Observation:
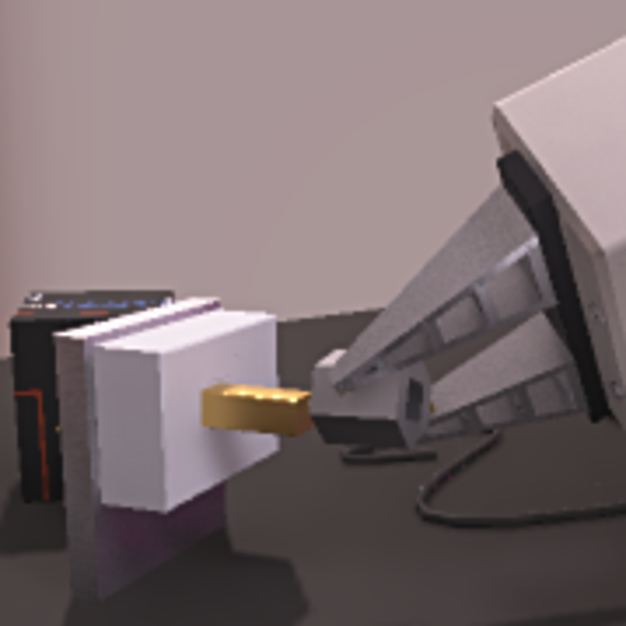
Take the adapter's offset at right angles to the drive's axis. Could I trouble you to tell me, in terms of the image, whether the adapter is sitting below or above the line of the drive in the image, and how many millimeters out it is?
Above, 5.1 mm

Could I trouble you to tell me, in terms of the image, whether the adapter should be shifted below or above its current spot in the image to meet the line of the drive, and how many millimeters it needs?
Below, 5.1 mm

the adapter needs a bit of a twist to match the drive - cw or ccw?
ccw

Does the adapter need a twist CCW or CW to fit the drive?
It needs a 22° twist CCW.
